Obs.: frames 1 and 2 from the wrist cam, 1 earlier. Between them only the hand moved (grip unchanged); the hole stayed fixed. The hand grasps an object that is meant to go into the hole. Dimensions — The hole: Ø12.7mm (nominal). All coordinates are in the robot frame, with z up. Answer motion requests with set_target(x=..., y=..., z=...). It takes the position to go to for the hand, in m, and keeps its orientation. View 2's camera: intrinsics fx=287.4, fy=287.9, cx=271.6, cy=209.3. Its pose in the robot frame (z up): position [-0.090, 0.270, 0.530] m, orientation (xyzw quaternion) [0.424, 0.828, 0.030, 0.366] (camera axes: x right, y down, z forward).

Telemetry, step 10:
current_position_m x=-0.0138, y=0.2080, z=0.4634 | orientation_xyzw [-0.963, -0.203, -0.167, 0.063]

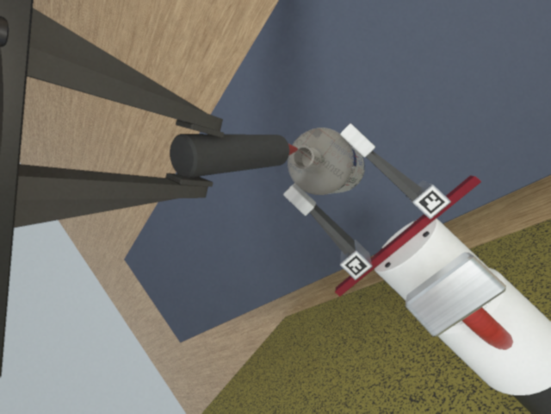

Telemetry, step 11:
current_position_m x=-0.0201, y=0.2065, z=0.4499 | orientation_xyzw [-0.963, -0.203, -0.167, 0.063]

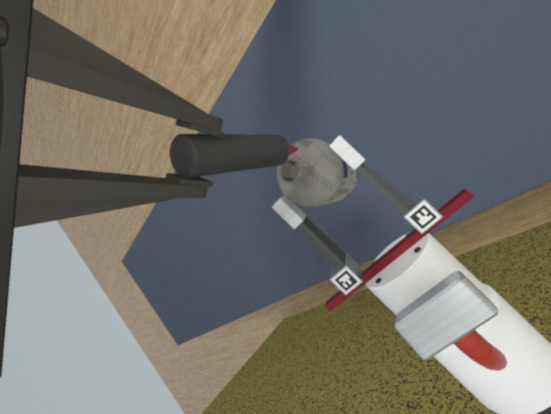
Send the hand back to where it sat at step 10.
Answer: set_target(x=-0.0138, y=0.2080, z=0.4634)
